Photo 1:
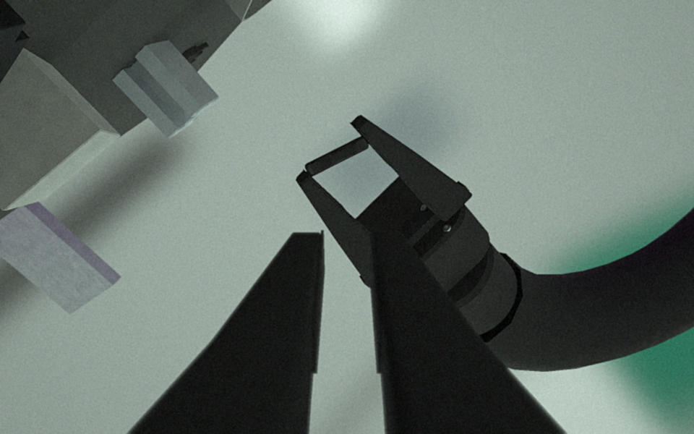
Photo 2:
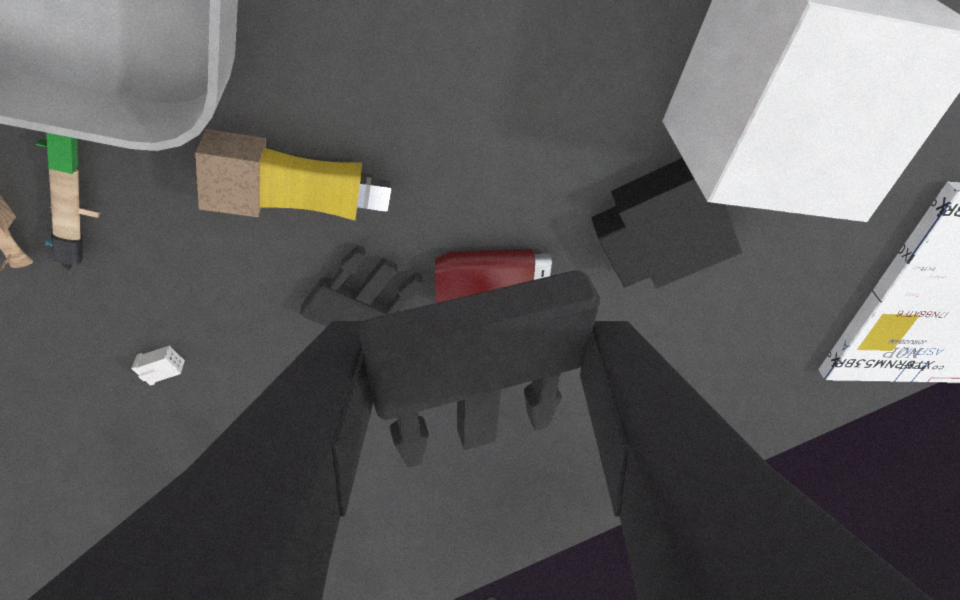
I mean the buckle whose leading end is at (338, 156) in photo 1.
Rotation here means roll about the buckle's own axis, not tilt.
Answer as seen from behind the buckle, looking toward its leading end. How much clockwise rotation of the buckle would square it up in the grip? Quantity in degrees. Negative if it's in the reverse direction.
+18
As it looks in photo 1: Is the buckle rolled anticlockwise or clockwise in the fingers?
Clockwise
